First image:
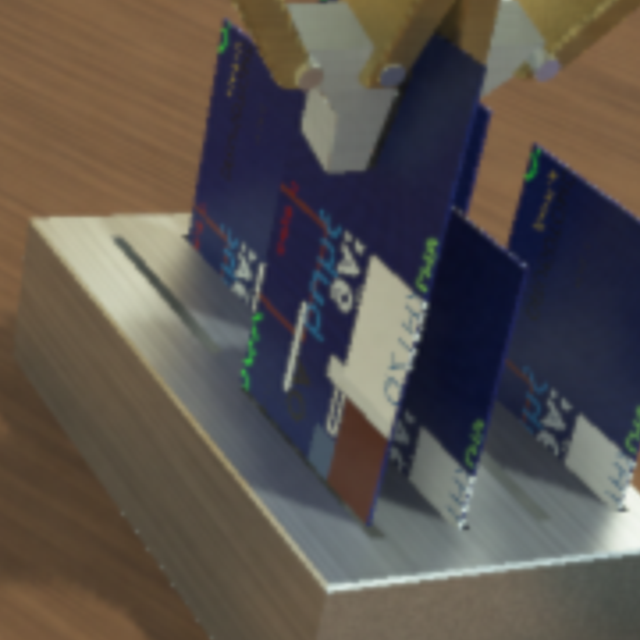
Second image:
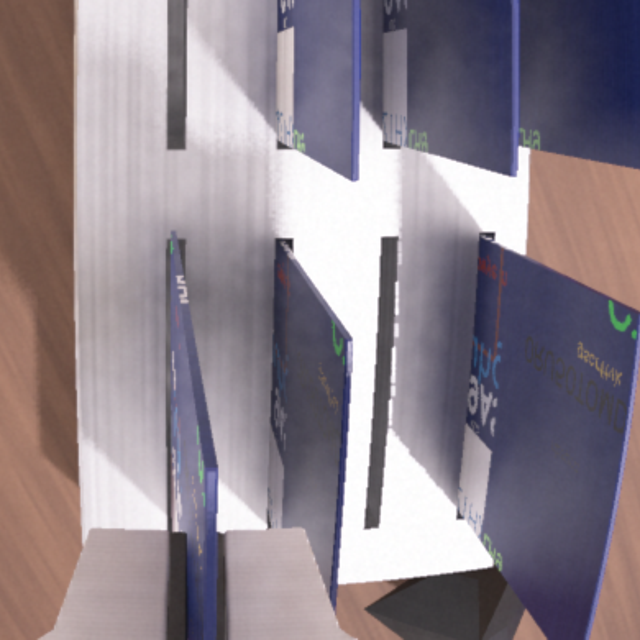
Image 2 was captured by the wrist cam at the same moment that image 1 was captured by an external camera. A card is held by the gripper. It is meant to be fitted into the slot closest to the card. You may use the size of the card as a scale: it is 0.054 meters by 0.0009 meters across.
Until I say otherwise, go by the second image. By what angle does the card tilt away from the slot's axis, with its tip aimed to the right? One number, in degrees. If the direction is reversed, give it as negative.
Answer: -1.3
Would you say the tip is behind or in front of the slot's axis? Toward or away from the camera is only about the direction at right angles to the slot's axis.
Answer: In front
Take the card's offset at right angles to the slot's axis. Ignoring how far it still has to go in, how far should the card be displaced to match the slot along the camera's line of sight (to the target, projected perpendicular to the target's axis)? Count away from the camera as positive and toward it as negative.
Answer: +3 mm
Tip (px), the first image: (301, 450)
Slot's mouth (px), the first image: (309, 458)
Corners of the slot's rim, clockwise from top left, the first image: (239, 387), (253, 386), (386, 537), (370, 539)
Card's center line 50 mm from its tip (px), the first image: (357, 206)
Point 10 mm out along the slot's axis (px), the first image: (318, 412)
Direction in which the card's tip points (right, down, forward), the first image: [-0.18, 0.85, 0.50]
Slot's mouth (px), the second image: (175, 398)
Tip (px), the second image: (173, 385)
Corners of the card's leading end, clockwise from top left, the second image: (170, 238), (175, 238), (176, 514), (171, 514)
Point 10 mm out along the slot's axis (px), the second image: (176, 421)
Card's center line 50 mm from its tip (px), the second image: (186, 536)
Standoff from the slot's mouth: 0 mm
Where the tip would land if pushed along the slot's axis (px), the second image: (173, 384)
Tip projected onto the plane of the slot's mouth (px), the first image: (301, 451)
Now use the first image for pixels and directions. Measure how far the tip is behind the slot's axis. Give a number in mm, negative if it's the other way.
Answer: 2
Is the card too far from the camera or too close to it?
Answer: Too far from the camera, by 2 mm.
